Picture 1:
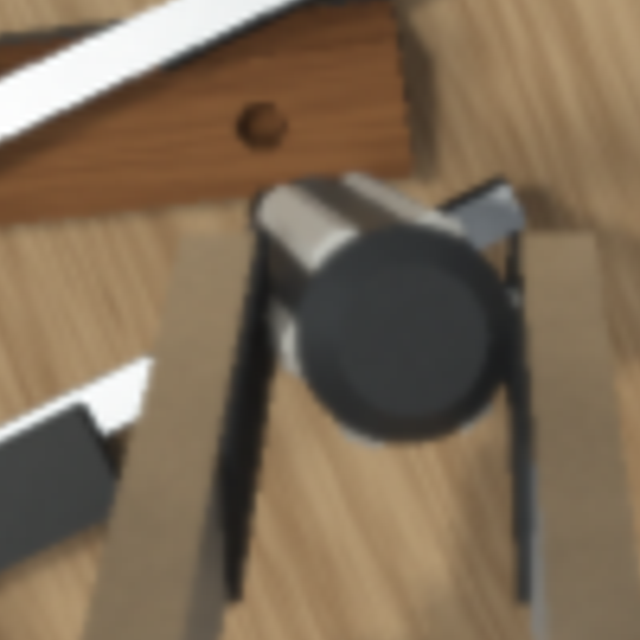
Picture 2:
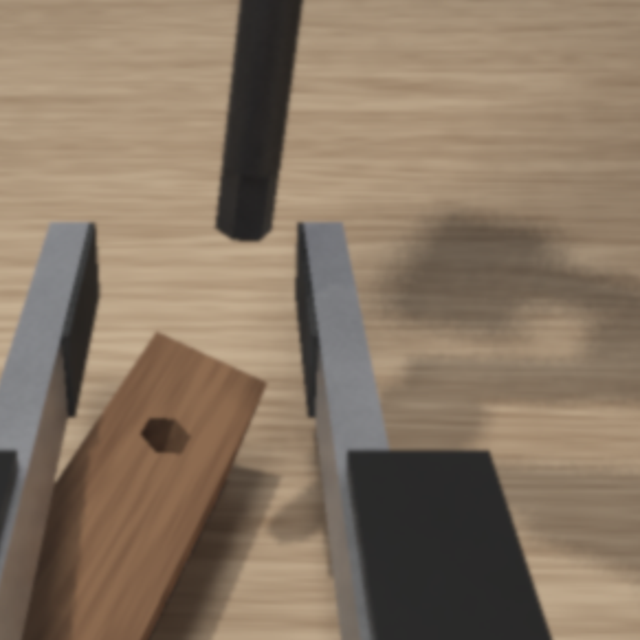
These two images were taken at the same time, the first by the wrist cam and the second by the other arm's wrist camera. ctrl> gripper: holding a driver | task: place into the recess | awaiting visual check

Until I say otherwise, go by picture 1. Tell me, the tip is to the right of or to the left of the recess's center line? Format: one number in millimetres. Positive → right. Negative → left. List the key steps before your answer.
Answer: Tip at [274, 213], recess at [261, 126]
Gap along the axis ≈ 39.8 mm
Pushed straight in, it lands at [280, 125]
Its miss has a component of 19.2 px right
Scale that way ≈ 6.66 px/mm
Offset = 19.2 / 6.66 = 2.9 mm
=> +2.9
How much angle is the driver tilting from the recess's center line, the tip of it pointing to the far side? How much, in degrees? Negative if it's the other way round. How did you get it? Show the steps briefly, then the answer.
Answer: Tip at [274, 213]
50 mm back along its center line: [317, 252]
If it were straight, that would be at [264, 360]
The difference has a component of 106.5 px to the near side
At about 8.29 px/mm, that's 106.5 / 8.29 = 12.8 mm
Its back end leans asin(12.8 / 50) = 15° that way, so its tip points to the far side
=> +15
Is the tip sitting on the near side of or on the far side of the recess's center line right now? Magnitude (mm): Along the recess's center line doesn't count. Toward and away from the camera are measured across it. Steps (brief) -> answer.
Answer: Picture 1: tip at [274, 213], recess at [261, 126]
Picture 2: tip at [243, 232], recess at [165, 435]
Let g be the gap along the axis, d the offset away from picture 1's camera, and s the offset to the right in picture 1
s ≈ 2.9 mm
In picture 1 it looks 11.3 mm out along the axis: 0.3 g + 0.95 d - 0.01 s = 11.3
In picture 2 it looks 30.1 mm out along the axis: 0.7 g - 0.24 d + 0.67 s = 30.1
Solving: g = 40.0 mm, d = -0.7 mm
=> Near side, 0.7 mm
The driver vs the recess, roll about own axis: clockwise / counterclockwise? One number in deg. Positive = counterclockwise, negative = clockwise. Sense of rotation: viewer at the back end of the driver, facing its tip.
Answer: -6
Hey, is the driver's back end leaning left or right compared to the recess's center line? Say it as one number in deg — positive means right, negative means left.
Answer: +6
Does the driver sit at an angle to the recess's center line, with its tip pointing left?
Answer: Yes
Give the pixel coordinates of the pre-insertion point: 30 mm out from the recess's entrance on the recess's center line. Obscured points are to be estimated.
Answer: [255, 191]
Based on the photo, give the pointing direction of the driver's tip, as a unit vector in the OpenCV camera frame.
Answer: [-0.17, -0.13, 0.98]
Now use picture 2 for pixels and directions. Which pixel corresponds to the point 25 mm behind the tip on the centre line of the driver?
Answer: [264, 58]
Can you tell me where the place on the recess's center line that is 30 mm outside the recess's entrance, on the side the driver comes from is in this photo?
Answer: [216, 295]
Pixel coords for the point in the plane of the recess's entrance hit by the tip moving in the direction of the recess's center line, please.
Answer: [172, 424]
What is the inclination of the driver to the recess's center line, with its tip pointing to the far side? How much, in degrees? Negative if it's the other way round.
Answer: -10
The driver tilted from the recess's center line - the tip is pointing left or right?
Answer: Right
